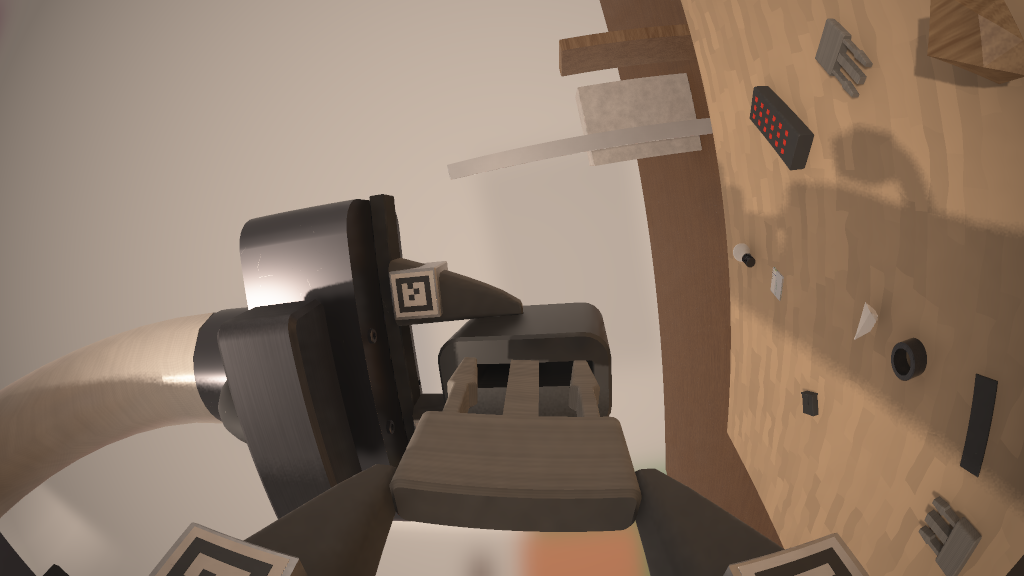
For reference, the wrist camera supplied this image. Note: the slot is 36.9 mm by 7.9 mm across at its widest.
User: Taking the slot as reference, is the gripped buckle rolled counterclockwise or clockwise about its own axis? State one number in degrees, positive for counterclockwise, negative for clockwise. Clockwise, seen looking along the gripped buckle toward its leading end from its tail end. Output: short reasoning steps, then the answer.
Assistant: Across its leading end, its midline runs from [463, 368] to [586, 372]
Matched to the slot, that would run from [464, 374] to [586, 366]
So it's rolled about 6° clockwise
Answer: -6
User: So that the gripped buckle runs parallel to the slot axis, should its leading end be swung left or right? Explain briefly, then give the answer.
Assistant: Leading end at [524, 371]
50 mm back along its center line: [513, 512]
If it were straight, that would be at [481, 489]
The difference has a component of 38.6 px right
At about 6.46 px/mm, that's 38.6 / 6.46 = 6.0 mm
Its tail end leans asin(6.0 / 50) = 7° that way, so its leading end points left
Answer: right
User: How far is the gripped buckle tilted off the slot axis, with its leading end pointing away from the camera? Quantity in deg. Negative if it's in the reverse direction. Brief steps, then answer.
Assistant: If it were straight, the gripped buckle would be seen about 23° from end-on
It's seen about 27° from end-on
Its tail end leans 27 - 23 = 4° farther from the camera, so its leading end points closer to the camera
Answer: -4
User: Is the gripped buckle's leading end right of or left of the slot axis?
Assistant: left
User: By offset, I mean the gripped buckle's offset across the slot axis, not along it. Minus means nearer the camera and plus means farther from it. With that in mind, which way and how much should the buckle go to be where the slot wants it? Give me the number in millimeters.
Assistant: +5.8 mm
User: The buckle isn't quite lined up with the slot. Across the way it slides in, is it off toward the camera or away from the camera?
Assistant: toward
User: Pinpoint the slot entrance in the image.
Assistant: [532, 375]
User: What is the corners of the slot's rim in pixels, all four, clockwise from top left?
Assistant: [471, 364], [594, 359], [594, 384], [474, 387]
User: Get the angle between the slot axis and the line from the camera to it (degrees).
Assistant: 23
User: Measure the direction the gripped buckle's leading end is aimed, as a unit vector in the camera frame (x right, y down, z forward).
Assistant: [0.06, -0.26, 0.96]
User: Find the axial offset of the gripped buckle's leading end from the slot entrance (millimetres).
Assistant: 12.6
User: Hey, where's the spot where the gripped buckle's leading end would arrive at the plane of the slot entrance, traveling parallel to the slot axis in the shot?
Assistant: [530, 355]
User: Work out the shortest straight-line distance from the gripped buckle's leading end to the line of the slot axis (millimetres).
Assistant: 6.3
